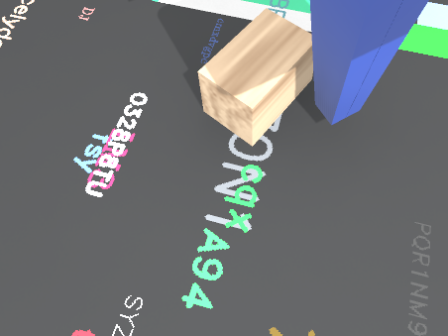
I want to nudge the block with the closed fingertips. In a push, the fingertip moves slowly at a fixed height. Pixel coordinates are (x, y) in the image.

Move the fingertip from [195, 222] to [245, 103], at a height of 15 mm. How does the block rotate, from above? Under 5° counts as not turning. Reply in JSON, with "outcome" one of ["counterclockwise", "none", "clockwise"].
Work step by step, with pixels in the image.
In the image, it goes mostly up.
The center of mass is at [259, 75].
The push's line passes through the center of mass.
Pushing up, through the center of mass, slides it with almost no turn.
Answer: {"outcome": "none"}
